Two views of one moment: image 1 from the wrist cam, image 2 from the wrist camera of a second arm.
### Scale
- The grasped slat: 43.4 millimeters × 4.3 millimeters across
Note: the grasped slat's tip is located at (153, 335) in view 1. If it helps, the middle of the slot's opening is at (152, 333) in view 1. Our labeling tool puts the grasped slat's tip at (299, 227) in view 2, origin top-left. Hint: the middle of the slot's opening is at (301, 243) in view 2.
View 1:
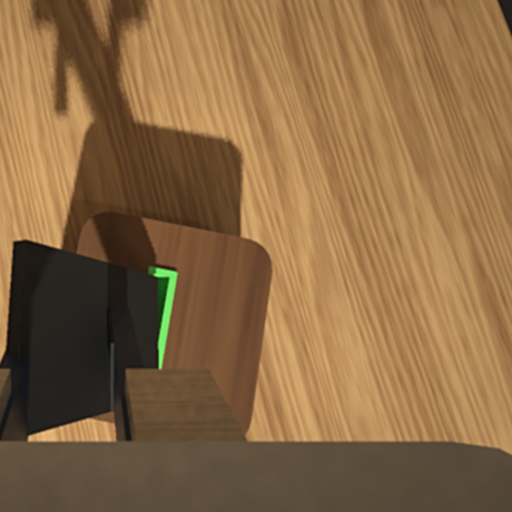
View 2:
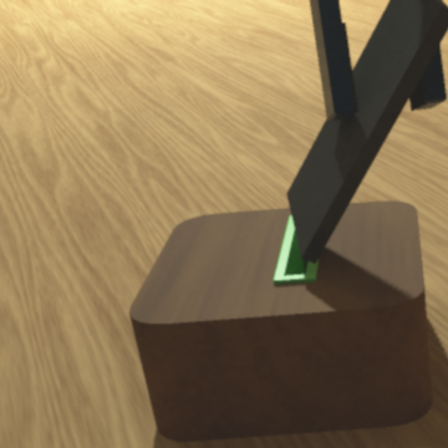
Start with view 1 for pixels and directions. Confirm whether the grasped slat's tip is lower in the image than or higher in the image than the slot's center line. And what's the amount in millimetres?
Lower, 0.1 mm
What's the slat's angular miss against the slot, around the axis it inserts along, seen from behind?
11.5 degrees counterclockwise
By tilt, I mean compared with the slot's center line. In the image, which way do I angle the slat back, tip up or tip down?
Tip up
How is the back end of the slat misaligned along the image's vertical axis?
Tilted up
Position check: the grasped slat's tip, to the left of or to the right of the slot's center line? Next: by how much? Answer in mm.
Left, 0.2 mm
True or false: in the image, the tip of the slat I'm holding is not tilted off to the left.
True
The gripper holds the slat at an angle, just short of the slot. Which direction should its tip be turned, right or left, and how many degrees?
Left, 33.5 degrees
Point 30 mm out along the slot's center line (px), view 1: (166, 343)
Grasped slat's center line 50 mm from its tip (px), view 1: (75, 334)
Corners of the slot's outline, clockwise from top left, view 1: (154, 273), (169, 276), (149, 394), (133, 391)
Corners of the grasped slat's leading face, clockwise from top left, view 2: (286, 194), (298, 199), (315, 264), (300, 258)
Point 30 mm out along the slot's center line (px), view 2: (287, 143)
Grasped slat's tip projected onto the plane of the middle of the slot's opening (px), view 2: (301, 243)
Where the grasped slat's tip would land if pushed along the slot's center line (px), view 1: (151, 333)
